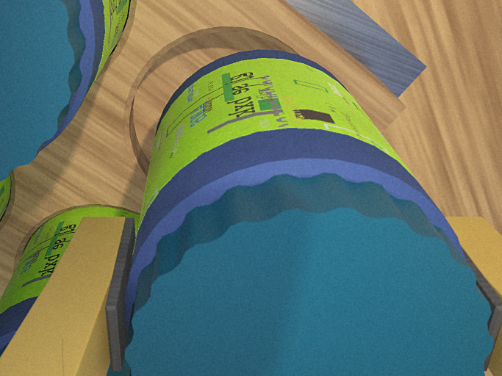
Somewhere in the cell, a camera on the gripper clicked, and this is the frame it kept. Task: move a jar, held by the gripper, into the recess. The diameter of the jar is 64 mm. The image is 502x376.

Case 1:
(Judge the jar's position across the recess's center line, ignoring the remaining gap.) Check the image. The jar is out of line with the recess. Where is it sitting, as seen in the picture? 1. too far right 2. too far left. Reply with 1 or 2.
1

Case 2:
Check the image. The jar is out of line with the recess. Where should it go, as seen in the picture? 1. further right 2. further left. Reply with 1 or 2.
2
